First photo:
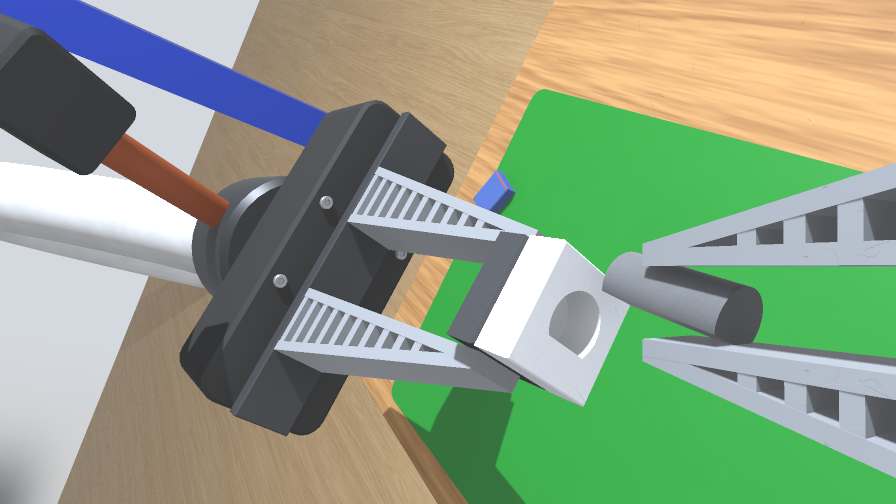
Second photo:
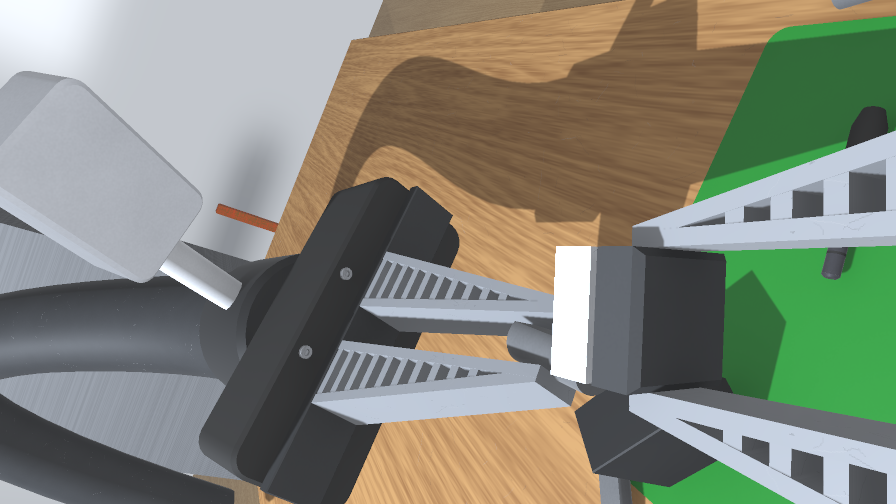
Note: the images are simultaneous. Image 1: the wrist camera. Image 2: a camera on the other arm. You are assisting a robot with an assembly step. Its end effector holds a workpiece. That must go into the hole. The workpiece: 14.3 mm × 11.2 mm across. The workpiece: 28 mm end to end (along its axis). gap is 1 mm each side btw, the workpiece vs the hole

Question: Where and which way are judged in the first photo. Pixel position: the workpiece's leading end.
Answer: [625, 282]
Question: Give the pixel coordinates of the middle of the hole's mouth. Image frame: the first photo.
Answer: [575, 326]
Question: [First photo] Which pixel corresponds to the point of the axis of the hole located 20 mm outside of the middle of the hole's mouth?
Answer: [651, 349]
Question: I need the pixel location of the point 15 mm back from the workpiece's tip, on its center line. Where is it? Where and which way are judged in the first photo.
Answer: [680, 302]
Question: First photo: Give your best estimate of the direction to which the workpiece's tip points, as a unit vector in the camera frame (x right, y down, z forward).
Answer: [-0.50, -0.23, 0.83]
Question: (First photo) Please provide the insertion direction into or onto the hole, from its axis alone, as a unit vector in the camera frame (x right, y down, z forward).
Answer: [-0.56, -0.12, 0.82]
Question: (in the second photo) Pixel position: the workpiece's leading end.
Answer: [597, 367]
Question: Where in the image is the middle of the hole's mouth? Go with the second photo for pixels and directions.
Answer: [598, 310]
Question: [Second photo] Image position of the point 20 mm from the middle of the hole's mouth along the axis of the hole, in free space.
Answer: [543, 303]
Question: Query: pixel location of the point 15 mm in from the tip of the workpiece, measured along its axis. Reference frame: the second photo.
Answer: [557, 350]
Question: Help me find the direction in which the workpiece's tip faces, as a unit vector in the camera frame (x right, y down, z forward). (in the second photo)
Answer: [0.50, 0.13, -0.86]
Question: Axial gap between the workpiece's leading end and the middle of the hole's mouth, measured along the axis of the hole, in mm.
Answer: 3.8 mm
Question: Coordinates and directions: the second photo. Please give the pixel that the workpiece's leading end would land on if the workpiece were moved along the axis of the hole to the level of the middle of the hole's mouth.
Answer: [608, 370]
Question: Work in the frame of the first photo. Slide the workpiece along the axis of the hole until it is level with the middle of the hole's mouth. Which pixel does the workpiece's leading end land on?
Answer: [612, 279]
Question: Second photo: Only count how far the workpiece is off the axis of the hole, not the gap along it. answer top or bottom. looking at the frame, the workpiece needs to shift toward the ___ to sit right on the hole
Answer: top
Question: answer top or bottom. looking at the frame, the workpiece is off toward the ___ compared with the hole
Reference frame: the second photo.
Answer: bottom
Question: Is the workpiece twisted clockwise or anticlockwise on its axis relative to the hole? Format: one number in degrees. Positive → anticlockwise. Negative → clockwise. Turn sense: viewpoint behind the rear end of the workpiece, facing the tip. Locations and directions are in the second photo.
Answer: 10
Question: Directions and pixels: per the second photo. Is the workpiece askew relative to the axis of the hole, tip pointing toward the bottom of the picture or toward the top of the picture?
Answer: Down
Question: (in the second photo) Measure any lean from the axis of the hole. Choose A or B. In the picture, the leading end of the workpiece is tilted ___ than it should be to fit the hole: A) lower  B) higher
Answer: A
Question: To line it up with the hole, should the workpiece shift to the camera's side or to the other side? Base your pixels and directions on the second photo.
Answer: the camera's side
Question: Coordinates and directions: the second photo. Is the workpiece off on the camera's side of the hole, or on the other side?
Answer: the other side
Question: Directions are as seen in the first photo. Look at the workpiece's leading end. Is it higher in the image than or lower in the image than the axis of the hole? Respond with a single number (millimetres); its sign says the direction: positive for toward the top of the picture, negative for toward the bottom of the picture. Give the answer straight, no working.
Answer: 12.3
